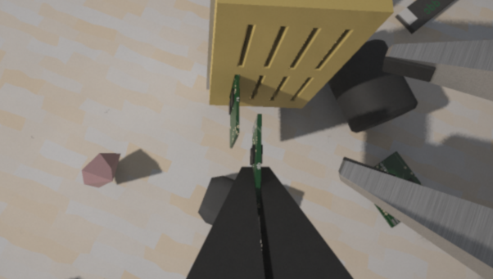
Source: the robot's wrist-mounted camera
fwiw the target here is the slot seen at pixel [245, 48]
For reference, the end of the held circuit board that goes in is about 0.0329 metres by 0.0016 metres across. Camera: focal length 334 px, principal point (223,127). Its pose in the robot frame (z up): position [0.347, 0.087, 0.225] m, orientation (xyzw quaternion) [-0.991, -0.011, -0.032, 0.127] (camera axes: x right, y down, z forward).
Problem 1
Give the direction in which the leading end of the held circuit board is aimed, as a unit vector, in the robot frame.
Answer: [0.02, 0.99, 0.11]
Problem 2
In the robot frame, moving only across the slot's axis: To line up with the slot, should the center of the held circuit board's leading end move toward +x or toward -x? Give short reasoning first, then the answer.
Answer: Move to the right ≈ -4.4 mm, along [0.99, 0.00, 0.15]
Move away from the viewer ≈ -7.0 mm, along [0.15, 0.00, -0.99]
x: -4.4 × 0.99 + -7.0 × 0.15 = -5.4 mm
Answer: -x
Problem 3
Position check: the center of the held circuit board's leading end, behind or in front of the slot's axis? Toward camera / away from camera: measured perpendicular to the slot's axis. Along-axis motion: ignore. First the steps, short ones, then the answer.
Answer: Leading end at (256,121), slot at (245,48)
Gap along the axis ≈ 28.0 mm
Pushed straight in, it lands at (256,56)
Its miss has a component of 8.1 px away from the viewer
Scale that way ≈ 1.16 px/mm
Offset = 8.1 / 1.16 = 7.0 mm
Answer: behind
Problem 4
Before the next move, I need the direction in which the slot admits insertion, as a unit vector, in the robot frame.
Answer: [0.00, 1.00, 0.00]
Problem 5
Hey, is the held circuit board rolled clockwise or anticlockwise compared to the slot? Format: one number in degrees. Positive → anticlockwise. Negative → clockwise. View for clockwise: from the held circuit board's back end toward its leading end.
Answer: 6
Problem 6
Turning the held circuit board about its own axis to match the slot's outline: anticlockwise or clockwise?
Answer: clockwise
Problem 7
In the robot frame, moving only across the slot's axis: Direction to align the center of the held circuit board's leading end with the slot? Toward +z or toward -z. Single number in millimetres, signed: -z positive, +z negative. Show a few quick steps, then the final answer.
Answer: Move to the right ≈ -4.4 mm, along [0.99, 0.00, 0.15]
Move away from the viewer ≈ -7.0 mm, along [0.15, 0.00, -0.99]
z: -4.4 × 0.15 + -7.0 × -0.99 = 6.3 mm
Answer: -6.3
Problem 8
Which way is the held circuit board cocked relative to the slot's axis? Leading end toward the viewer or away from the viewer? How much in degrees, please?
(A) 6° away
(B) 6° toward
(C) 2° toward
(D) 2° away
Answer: B
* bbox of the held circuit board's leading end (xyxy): [252, 113, 262, 127]
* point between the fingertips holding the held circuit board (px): (254,175)
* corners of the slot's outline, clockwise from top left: (248,25), (254,25), (242,66), (238,66)
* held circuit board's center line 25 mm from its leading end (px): (255,186)
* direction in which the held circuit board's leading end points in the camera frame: [0.04, -0.99, 0.15]
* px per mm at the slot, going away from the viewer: 1.2
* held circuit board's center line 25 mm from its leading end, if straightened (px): (257,185)
